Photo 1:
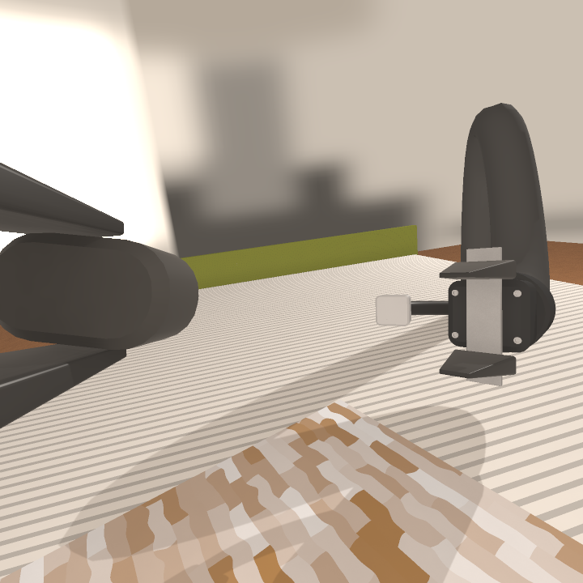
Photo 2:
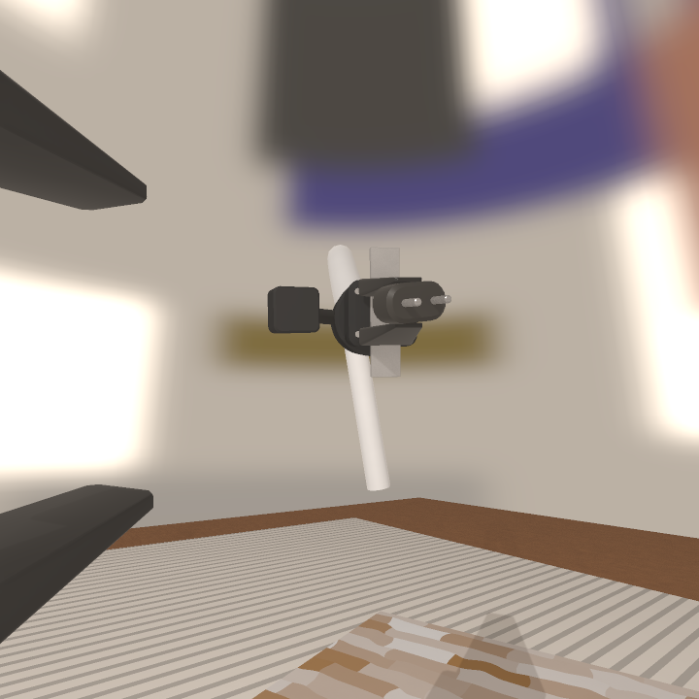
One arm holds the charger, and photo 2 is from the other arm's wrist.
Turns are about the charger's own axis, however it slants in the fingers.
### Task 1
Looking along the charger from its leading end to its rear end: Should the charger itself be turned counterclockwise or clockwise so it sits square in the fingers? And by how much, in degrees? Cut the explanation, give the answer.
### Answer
Clockwise, 6°
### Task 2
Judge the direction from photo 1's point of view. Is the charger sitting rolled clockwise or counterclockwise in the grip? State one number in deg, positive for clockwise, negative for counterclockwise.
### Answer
6
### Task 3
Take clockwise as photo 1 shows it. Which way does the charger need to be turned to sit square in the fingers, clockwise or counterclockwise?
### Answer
Counterclockwise
